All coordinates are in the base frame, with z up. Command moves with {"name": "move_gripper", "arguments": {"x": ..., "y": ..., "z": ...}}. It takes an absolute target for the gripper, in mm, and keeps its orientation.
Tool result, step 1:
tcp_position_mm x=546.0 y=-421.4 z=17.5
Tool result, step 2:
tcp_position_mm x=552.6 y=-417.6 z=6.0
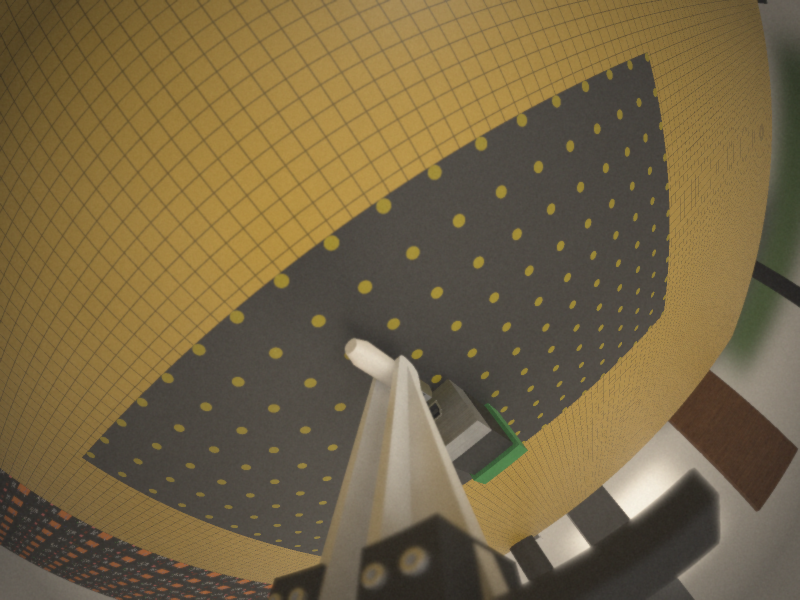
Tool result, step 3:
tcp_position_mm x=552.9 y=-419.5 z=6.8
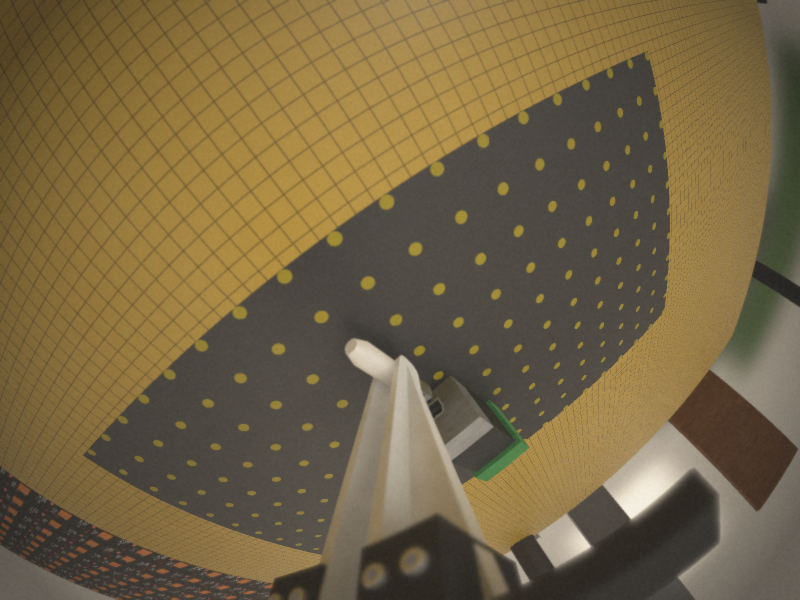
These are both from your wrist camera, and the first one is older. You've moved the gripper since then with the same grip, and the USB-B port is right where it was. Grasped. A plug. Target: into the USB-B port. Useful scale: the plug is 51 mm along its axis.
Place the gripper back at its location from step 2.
{"name": "move_gripper", "arguments": {"x": 552.6, "y": -417.6, "z": 6.0}}
